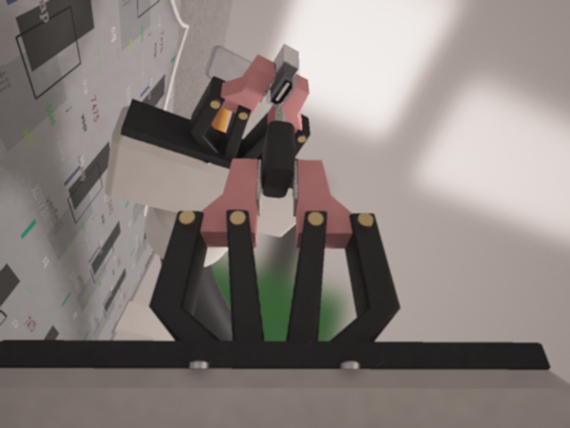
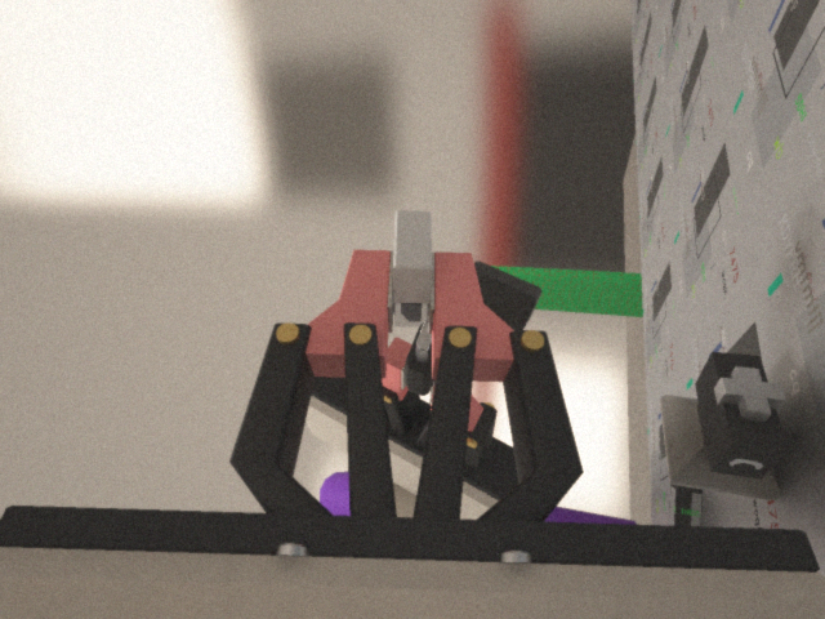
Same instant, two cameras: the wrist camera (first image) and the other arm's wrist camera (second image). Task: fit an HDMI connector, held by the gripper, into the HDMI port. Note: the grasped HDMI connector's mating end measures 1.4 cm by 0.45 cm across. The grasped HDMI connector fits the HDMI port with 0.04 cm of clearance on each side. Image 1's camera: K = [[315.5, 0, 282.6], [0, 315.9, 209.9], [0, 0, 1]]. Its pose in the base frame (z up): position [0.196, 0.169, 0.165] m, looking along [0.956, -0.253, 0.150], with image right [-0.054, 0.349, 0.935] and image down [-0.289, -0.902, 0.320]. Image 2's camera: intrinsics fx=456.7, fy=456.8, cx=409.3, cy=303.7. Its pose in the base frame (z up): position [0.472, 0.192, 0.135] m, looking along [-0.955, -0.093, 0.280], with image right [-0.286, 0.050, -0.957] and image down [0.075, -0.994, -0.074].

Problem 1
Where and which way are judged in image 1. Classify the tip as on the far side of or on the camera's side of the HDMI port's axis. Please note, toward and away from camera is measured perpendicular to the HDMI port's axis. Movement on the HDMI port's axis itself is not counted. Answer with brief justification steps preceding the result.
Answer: Image 1: tip at (278,122), HDMI port at (282,93)
Image 2: tip at (427,332), HDMI port at (411,298)
Let g be the gap along the axis, d the offset away from image 1's camera, and s the offset to the right in image 1
s ≈ -1.8 mm
In image 1 it looks 10.9 mm out along the axis: 0.63 g + 0.77 d + 0.01 s = 10.9
In image 2 it looks 5.7 mm across the axis (right is positive): -0.47 d - 0.88 s = 5.7
Solving: g = 28.0 mm, d = -8.8 mm
Answer: Camera's side

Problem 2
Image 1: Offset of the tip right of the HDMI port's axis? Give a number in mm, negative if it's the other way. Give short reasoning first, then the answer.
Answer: Tip at (278,122), HDMI port at (282,93)
Gap along the axis ≈ 28.1 mm
Pushed straight in, it lands at (278,76)
Its miss has a component of 3.8 px left
Scale that way ≈ 2.18 px/mm
Offset = 3.8 / 2.18 = 1.7 mm
Answer: -1.7

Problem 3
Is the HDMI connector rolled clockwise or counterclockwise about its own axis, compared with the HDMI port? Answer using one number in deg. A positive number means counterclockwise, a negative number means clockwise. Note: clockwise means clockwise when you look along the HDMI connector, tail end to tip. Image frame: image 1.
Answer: 19

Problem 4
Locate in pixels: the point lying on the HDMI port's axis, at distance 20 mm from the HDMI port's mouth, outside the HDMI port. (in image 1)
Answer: (282,124)

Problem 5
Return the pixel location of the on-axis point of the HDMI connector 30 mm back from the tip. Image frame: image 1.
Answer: (277,183)

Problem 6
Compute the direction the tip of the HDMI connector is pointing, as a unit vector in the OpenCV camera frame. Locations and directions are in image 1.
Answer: [0.00, -0.86, 0.51]

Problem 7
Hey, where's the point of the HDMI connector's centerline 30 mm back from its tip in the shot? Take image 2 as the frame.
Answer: (424,373)

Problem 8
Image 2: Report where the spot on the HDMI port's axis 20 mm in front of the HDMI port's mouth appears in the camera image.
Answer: (410,336)

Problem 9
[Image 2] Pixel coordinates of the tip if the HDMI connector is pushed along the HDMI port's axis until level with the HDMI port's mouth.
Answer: (432,279)

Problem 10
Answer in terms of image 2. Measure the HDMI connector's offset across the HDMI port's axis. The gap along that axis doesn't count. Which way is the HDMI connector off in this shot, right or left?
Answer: It's off to the right.
